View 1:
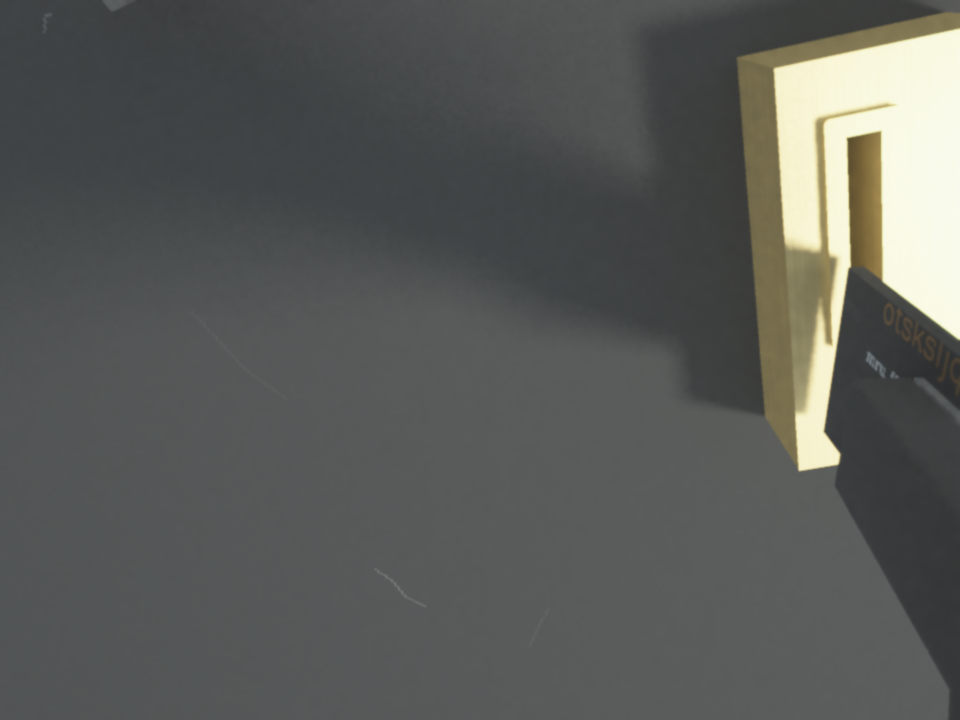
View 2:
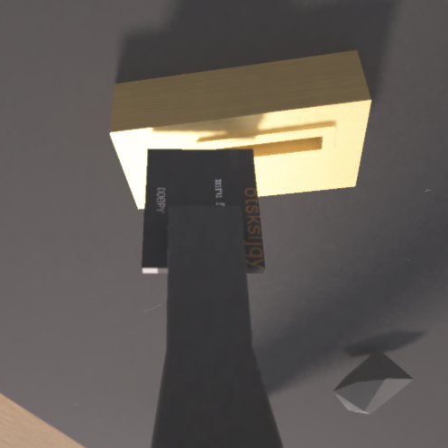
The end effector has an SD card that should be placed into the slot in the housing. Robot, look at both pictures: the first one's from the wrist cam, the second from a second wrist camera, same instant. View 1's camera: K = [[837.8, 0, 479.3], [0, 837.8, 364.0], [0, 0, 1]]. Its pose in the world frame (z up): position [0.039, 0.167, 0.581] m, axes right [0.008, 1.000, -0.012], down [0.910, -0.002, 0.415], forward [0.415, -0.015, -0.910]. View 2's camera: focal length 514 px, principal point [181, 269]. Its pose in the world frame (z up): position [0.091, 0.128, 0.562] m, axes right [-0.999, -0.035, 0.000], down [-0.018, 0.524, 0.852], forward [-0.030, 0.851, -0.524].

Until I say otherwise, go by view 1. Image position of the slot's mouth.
[866, 235]
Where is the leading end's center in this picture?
[842, 352]
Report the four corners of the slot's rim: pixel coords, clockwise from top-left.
[846, 137], [881, 129], [884, 324], [851, 330]
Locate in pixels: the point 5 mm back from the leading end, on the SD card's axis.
[857, 368]
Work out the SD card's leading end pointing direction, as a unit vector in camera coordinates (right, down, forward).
[0.01, -0.41, 0.91]
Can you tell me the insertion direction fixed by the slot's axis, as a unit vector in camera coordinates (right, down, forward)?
[0.01, -0.41, 0.91]
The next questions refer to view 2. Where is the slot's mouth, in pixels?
[265, 149]
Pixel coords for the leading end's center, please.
[200, 151]
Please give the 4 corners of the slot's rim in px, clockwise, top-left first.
[208, 149], [323, 136], [321, 149], [210, 162]
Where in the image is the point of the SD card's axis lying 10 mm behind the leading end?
[200, 184]
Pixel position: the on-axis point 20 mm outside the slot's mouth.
[273, 217]
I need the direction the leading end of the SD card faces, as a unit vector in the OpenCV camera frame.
[0.00, -0.85, 0.52]
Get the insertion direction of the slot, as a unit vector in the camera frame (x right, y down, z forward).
[0.00, -0.85, 0.52]
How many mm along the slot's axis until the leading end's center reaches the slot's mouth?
2.5 mm
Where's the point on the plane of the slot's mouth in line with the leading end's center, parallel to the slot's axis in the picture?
[199, 143]
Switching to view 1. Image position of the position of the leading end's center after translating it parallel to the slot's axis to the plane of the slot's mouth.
[835, 345]
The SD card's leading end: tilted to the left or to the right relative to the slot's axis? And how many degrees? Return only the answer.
0°
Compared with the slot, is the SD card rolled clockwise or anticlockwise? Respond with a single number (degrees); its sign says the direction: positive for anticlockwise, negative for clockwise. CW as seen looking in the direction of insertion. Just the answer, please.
-10
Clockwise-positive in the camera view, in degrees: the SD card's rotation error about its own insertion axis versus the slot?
10°
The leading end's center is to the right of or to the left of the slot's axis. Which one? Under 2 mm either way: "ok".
ok
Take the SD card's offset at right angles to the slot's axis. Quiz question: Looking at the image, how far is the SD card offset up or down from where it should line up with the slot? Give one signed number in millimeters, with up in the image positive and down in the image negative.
-15.4 mm
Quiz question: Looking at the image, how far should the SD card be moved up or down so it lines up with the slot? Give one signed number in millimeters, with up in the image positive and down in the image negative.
+15.4 mm
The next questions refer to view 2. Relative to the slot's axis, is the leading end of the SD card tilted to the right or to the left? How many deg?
0°
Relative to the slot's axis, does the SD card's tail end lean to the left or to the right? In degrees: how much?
0°
